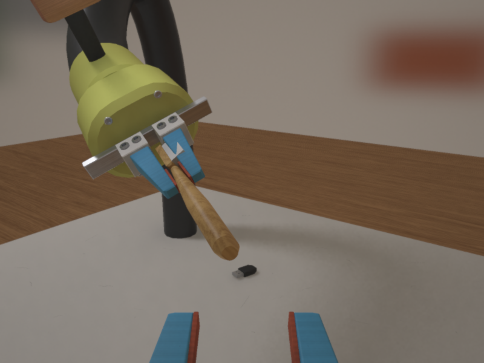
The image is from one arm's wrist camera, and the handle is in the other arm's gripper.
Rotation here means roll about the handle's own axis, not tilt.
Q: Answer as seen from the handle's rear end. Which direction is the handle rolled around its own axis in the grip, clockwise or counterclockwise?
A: clockwise
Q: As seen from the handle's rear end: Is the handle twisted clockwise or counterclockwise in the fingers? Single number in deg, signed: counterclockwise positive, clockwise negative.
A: -17
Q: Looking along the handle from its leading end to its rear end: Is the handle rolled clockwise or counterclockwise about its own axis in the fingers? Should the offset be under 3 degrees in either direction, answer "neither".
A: counterclockwise
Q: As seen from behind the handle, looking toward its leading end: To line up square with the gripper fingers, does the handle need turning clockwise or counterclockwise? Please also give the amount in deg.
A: counterclockwise, 17 degrees
